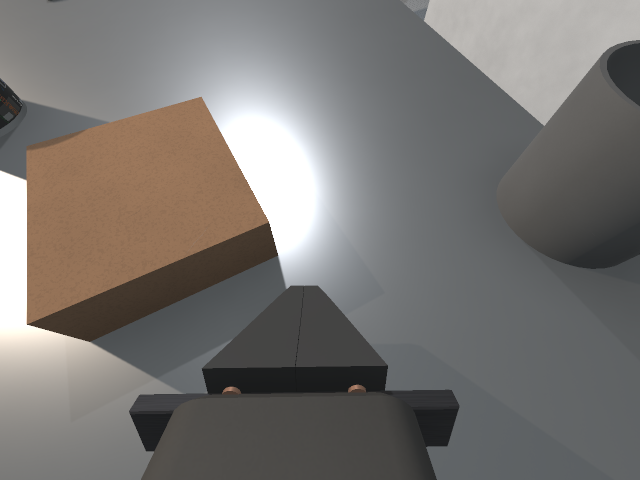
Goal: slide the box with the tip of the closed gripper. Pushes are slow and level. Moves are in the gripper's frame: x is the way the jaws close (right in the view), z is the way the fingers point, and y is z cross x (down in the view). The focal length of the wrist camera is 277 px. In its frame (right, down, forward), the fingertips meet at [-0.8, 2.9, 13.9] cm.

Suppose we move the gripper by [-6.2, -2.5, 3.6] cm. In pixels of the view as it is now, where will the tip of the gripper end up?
[198, 227]

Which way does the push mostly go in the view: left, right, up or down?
left

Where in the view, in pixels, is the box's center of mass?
[153, 201]

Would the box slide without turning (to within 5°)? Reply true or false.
true
